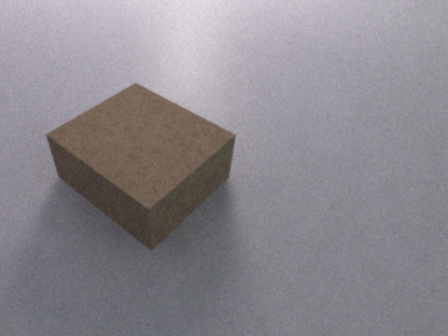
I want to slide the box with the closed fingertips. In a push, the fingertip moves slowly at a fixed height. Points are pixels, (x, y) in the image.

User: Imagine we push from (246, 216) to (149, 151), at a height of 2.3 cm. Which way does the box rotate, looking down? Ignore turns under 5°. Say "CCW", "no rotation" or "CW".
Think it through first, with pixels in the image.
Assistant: In the image, it goes mostly left.
The center of mass is at (142, 156). Projected to the push's height, it's at (142, 147).
The push's line passes through the center of mass.
Pushing left, through the center of mass, slides it with almost no turn.
Answer: no rotation
